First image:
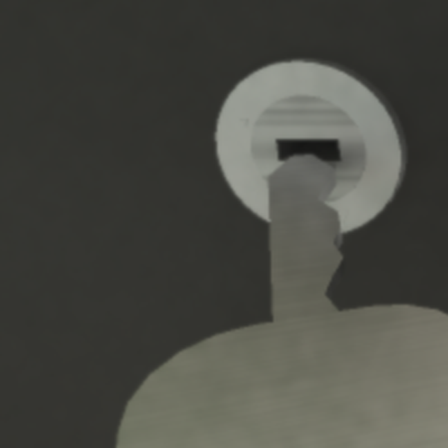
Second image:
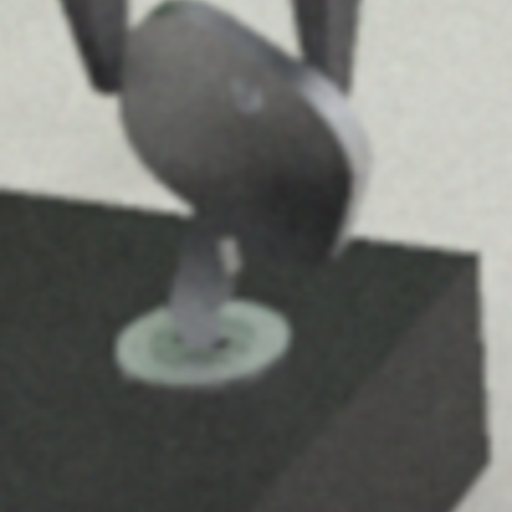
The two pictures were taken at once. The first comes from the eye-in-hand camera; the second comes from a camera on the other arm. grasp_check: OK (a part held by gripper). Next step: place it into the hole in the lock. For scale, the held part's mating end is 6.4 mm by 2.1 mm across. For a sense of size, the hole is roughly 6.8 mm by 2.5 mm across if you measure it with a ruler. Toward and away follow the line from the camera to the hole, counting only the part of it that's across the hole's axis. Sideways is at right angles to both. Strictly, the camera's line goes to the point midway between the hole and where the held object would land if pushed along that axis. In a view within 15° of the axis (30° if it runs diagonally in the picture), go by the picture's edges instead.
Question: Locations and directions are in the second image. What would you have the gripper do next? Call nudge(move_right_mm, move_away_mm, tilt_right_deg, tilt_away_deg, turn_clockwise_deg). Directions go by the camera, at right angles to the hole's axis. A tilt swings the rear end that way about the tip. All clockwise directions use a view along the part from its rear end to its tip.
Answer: nudge(1.0, 0.7, -11, 31, -8)

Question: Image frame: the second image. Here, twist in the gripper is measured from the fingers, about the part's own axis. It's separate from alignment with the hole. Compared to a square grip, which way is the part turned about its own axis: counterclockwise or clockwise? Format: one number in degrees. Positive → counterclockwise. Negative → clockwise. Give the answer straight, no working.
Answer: -13
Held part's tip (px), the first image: [301, 163]
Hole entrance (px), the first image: [308, 150]
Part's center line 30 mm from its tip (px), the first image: [317, 373]
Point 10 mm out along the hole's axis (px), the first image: [258, 183]
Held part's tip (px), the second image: [193, 338]
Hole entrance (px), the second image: [202, 341]
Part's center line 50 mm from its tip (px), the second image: [258, 64]
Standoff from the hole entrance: 0.9 mm
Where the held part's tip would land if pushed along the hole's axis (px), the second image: [194, 345]
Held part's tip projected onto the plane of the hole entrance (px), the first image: [305, 160]

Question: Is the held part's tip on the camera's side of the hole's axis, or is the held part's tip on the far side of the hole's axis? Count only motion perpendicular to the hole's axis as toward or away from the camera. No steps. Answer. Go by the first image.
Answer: Far side
